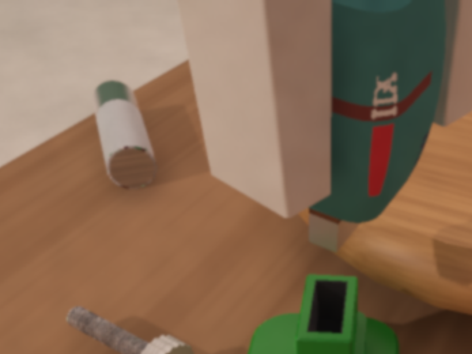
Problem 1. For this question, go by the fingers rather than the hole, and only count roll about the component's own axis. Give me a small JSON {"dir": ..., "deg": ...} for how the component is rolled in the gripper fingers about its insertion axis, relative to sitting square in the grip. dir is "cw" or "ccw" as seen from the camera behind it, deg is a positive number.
{"dir": "ccw", "deg": 14.9}

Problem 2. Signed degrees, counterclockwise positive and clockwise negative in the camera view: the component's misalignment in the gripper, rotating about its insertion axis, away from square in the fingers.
14.9°

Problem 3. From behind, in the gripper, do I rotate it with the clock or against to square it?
with

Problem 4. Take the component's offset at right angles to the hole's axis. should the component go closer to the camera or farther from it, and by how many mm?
closer to the camera, 4 mm

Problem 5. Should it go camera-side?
Yes.

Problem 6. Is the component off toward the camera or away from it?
away

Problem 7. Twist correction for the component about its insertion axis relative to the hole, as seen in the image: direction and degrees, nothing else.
counterclockwise 23.2°

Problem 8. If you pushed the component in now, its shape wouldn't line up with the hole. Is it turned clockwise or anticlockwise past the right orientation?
It's turned clockwise past it.

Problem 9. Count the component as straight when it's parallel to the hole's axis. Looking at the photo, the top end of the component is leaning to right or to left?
right

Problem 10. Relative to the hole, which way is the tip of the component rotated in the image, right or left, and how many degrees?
Left, 2.9 degrees

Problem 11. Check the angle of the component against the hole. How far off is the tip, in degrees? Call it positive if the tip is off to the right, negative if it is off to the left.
-2.9°

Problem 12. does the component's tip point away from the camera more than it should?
yes

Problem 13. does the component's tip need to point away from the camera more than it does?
no

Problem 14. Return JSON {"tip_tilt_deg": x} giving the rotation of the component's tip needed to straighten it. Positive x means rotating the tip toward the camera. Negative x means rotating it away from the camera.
{"tip_tilt_deg": 6.1}

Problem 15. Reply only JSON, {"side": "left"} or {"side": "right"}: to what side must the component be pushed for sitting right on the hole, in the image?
{"side": "left"}

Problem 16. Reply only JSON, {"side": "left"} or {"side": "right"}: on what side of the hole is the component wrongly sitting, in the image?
{"side": "right"}

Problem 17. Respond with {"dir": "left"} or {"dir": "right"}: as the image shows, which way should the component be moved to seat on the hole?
{"dir": "left"}
